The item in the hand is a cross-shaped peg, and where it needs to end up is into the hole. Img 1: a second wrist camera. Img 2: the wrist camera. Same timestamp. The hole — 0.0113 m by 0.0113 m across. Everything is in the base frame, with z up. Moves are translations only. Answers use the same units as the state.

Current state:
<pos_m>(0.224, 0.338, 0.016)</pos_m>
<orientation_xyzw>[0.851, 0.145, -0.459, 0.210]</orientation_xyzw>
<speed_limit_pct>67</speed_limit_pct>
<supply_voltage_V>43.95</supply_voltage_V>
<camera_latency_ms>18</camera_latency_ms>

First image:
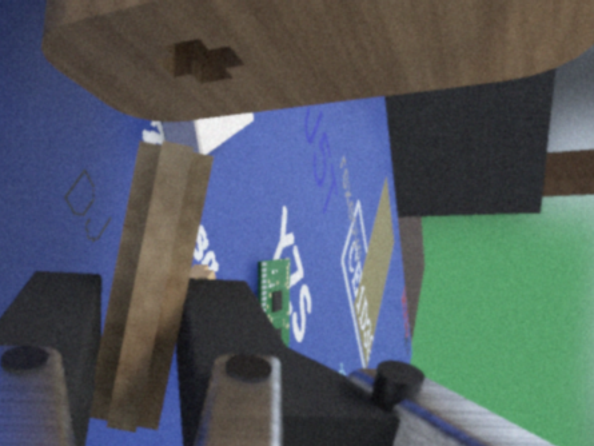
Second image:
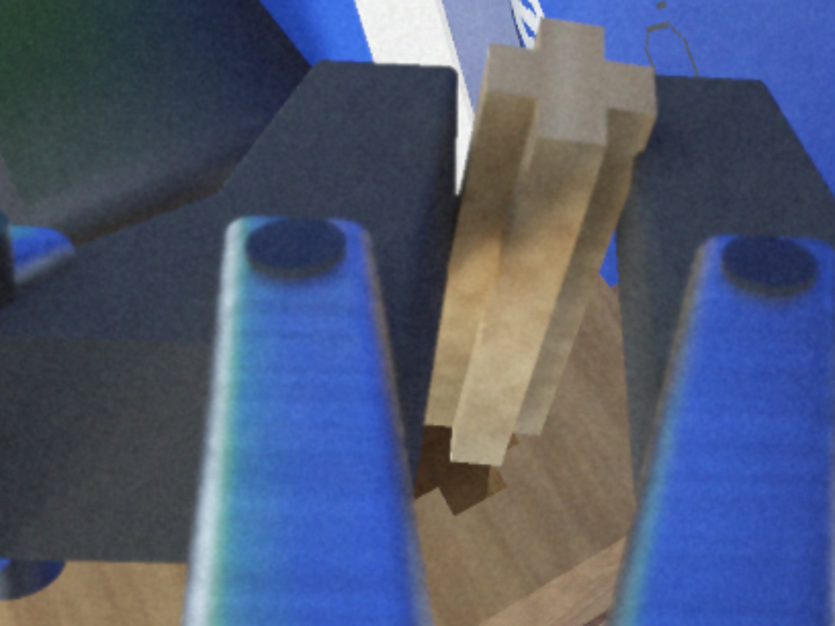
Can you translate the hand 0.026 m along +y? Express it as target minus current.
(0.000, 0.026, 0.000)
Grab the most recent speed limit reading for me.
67%
